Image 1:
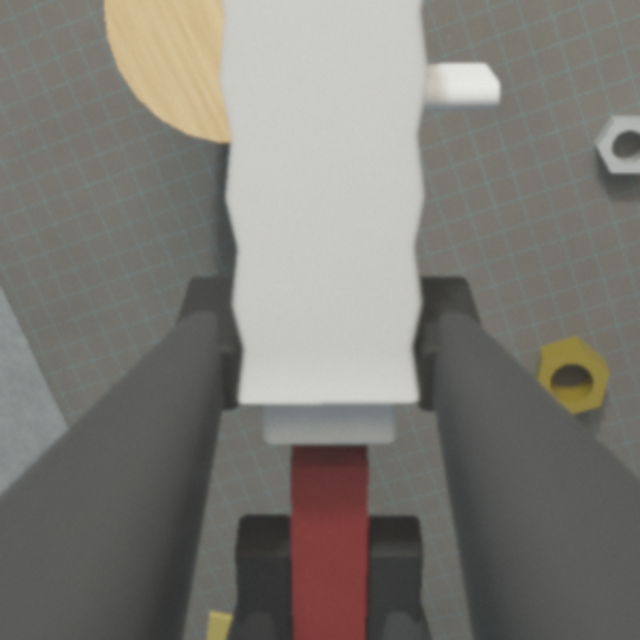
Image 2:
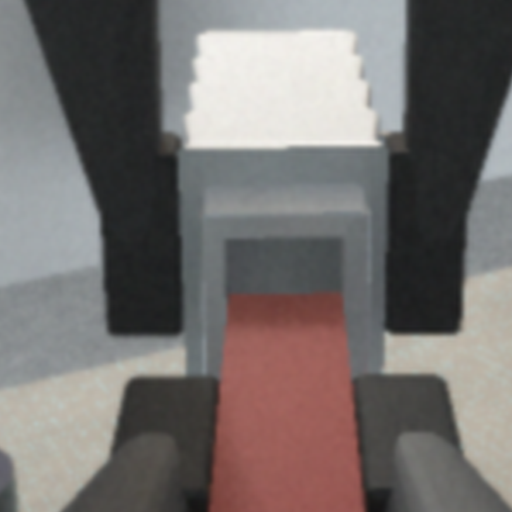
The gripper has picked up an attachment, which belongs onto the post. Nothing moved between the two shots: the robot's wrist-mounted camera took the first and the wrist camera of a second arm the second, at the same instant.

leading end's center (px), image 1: [329, 399]
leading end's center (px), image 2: [285, 313]
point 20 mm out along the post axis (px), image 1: [329, 296]
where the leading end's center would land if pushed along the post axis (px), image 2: [285, 336]
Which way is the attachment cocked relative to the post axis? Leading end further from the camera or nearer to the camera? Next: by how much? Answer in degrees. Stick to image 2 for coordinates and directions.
0°
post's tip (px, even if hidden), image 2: [285, 357]
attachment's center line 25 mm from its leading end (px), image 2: [281, 228]
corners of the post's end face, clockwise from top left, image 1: [305, 402], [353, 402], [355, 447], [303, 447]
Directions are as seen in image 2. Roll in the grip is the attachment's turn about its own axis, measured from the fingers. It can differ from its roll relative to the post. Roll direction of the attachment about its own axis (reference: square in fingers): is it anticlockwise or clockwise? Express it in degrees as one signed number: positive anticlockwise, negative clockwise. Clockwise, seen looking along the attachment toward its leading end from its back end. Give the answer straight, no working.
0
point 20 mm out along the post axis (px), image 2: [285, 280]
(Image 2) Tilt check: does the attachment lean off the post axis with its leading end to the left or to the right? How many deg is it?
1° right
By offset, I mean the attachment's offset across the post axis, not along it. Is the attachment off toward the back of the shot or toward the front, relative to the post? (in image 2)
Toward the front
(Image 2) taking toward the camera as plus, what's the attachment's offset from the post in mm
+2.2 mm
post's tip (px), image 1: [329, 423]
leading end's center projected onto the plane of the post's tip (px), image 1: [329, 433]
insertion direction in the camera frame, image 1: [0.00, 0.91, 0.41]
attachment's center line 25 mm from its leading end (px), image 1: [327, 229]
